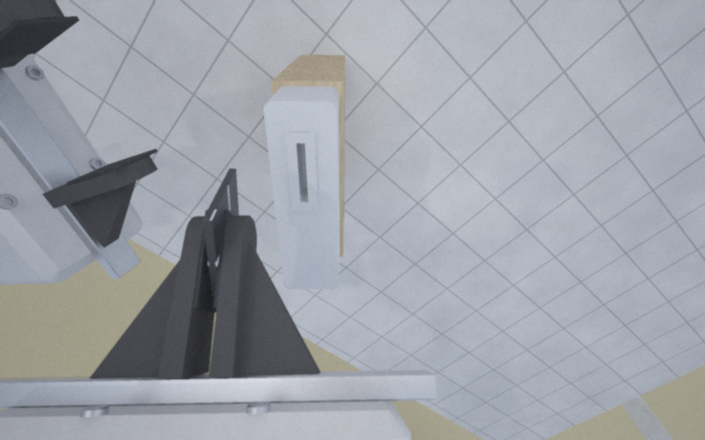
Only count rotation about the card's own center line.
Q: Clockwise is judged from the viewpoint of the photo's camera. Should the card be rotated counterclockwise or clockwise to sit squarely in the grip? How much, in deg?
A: 7° counterclockwise

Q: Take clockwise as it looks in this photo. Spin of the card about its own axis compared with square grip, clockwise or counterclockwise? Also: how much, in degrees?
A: 7° clockwise

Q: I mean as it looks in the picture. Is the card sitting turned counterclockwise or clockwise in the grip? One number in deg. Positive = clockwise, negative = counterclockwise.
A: +7

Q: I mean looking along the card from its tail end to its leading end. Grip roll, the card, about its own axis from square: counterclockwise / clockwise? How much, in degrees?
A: 7° clockwise
